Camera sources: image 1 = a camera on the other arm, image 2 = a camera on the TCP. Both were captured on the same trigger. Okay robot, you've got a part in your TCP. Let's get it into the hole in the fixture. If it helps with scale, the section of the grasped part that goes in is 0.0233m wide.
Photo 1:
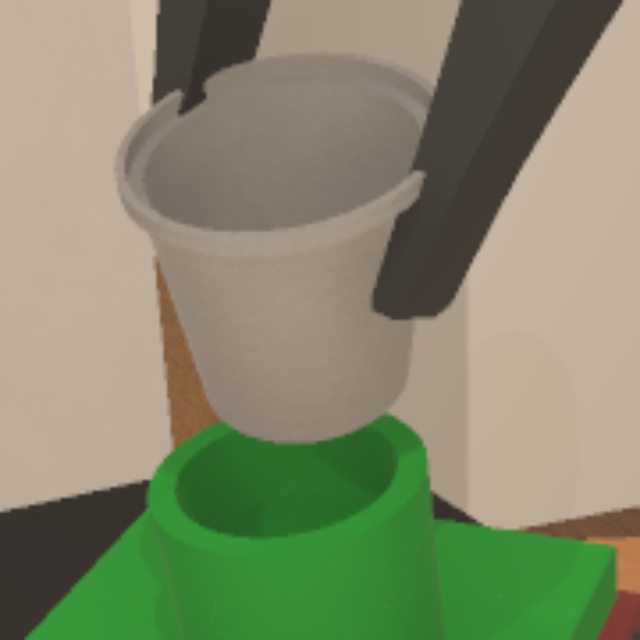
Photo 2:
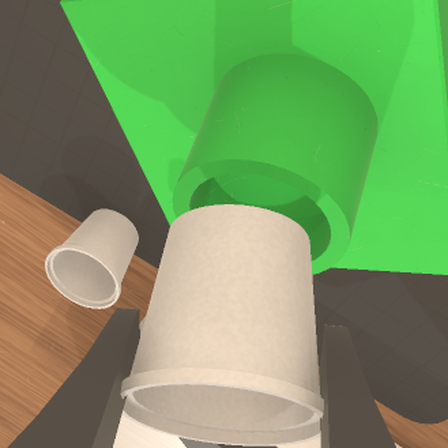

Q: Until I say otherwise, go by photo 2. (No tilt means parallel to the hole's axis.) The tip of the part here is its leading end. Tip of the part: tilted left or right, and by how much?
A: Left by 12°
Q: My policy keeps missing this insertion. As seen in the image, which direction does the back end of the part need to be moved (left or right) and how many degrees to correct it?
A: Left, 12 degrees
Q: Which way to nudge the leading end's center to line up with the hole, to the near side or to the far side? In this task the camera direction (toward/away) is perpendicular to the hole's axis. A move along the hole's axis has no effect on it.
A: far side
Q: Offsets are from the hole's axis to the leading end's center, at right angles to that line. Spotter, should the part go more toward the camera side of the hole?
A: No
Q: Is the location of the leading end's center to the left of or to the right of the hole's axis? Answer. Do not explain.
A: left
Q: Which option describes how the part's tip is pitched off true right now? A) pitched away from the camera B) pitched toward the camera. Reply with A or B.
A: B
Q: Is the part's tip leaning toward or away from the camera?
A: It's leaning toward the camera.
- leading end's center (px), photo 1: (305, 372)
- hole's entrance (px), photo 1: (284, 472)
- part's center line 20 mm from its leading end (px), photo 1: (288, 226)
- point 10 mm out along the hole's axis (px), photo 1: (271, 397)
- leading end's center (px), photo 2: (238, 240)
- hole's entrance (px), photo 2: (258, 223)
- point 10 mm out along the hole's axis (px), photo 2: (243, 267)
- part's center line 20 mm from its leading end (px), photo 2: (227, 353)
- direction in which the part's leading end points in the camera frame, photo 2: [0.12, -0.90, 0.41]
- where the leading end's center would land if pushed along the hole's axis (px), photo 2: (253, 197)
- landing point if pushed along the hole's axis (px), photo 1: (316, 442)
